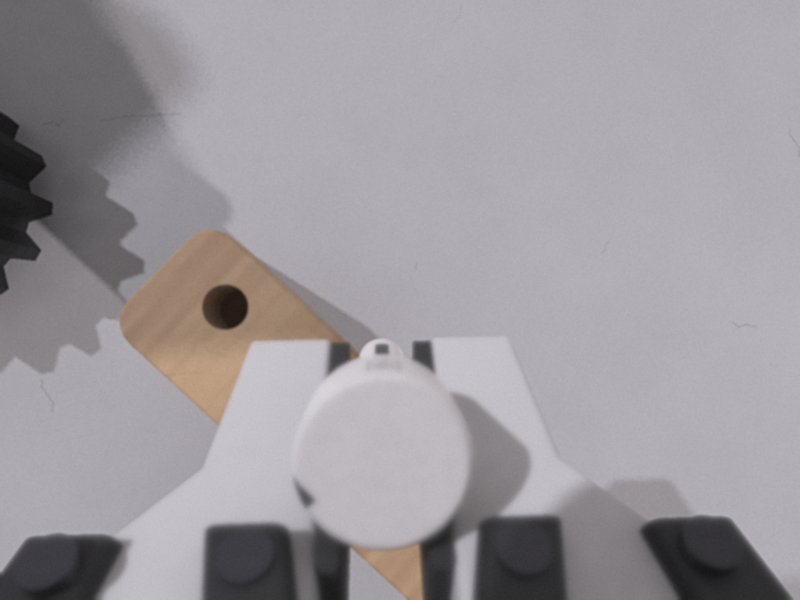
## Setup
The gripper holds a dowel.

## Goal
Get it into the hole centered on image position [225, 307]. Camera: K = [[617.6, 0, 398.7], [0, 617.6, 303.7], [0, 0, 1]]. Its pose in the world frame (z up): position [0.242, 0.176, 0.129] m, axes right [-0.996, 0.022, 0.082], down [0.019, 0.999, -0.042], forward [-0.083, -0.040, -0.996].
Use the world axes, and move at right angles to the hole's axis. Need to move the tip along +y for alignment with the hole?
No

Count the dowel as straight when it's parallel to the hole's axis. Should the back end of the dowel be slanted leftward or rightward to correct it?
It should be slanted rightward.

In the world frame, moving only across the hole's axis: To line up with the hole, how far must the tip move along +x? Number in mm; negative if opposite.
+24.8

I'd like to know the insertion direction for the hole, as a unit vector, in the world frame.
[0.00, 0.00, -1.00]

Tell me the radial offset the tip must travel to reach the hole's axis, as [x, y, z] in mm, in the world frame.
[24.8, -9.2, 0.0]

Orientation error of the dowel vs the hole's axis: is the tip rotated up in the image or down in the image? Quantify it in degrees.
Up, 6°

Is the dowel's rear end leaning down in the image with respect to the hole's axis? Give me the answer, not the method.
Yes

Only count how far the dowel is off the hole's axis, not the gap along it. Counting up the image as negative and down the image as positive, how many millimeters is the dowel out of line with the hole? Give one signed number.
+8.6 mm

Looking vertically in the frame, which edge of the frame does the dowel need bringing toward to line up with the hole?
The top edge
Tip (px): (381, 360)
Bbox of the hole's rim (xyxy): [202, 284, 248, 329]
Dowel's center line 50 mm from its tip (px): (383, 461)
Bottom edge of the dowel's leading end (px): (381, 382)
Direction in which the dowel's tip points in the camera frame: [-0.03, -0.07, 1.00]
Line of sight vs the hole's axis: 11°
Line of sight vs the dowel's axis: 9°

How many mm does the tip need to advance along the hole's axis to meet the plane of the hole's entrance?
Unclear from nearly end-on: about 0 to 4 mm. A look from the side would settle it.
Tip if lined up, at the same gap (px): (223, 306)
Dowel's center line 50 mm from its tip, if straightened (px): (415, 392)
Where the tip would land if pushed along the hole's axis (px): (381, 360)
